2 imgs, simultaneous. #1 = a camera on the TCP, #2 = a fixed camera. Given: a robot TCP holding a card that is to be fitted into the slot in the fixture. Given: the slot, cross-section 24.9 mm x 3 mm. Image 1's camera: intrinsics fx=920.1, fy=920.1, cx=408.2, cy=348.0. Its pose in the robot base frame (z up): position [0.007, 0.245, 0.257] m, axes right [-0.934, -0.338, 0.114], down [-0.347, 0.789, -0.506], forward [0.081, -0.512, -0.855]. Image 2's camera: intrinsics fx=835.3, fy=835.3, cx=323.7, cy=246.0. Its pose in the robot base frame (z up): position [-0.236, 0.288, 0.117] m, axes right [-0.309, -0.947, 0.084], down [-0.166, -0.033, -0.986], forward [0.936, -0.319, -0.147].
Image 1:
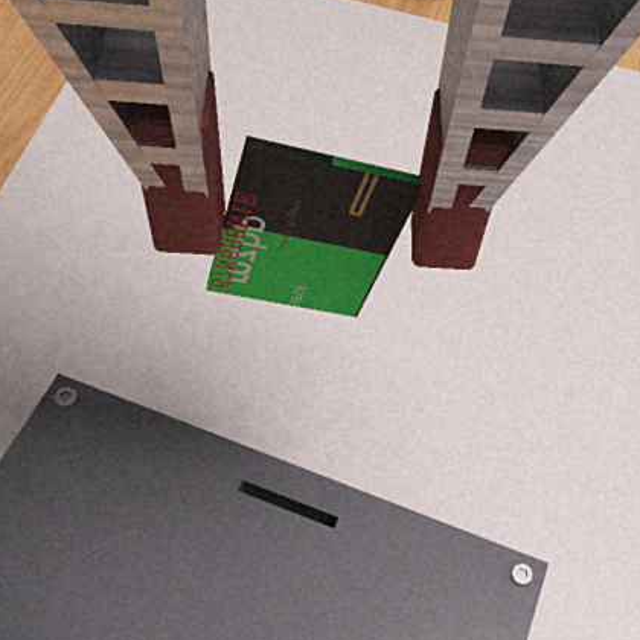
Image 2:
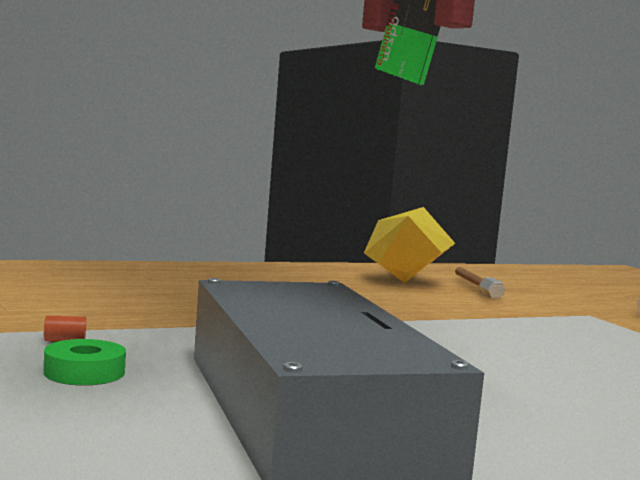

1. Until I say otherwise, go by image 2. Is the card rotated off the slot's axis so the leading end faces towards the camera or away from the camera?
Away
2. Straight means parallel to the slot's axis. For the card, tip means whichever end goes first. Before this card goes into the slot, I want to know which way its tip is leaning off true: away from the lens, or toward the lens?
Away from the lens
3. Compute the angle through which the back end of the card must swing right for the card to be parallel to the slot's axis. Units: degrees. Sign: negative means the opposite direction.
-10.6
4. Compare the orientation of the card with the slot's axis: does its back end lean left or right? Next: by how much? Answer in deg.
Right, 10.6°
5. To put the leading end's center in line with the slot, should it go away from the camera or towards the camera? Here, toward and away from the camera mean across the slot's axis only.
Towards
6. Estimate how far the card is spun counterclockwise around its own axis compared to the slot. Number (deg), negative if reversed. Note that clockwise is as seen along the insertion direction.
20.5
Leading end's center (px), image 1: (283, 299)
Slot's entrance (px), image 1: (288, 504)
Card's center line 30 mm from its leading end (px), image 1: (333, 171)
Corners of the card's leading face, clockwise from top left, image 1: (207, 280), (356, 307), (356, 318), (206, 291)
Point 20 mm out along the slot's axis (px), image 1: (288, 471)
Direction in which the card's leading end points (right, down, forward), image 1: [-0.33, 0.52, 0.79]
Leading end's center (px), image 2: (398, 76)
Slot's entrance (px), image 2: (375, 320)
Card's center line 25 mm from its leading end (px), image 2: (418, 4)
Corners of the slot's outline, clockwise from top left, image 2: (359, 311), (367, 311), (392, 328), (384, 328)
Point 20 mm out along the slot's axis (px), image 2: (380, 266)
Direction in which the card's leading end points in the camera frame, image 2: [-0.25, 0.93, 0.28]
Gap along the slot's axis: 87.4 mm
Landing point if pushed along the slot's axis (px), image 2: (375, 319)
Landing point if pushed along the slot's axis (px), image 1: (284, 501)
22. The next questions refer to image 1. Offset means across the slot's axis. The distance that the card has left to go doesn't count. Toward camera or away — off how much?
0.7 mm away from the camera.
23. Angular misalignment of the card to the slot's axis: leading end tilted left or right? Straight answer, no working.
Left
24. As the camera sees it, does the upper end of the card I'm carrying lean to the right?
Yes
